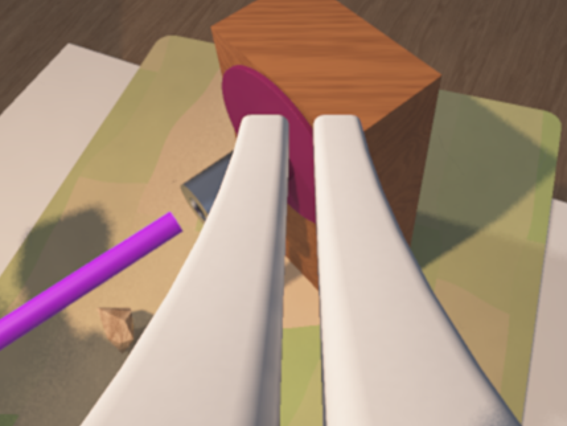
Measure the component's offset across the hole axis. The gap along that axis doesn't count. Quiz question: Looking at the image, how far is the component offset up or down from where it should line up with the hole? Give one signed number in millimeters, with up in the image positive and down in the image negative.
+0.9 mm
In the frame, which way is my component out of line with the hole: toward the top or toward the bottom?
top
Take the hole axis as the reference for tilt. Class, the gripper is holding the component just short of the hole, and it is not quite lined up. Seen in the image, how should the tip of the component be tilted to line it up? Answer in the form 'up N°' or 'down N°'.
up 2°
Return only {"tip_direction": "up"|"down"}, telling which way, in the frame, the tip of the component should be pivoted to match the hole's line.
{"tip_direction": "up"}
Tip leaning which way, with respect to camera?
Toward the camera.
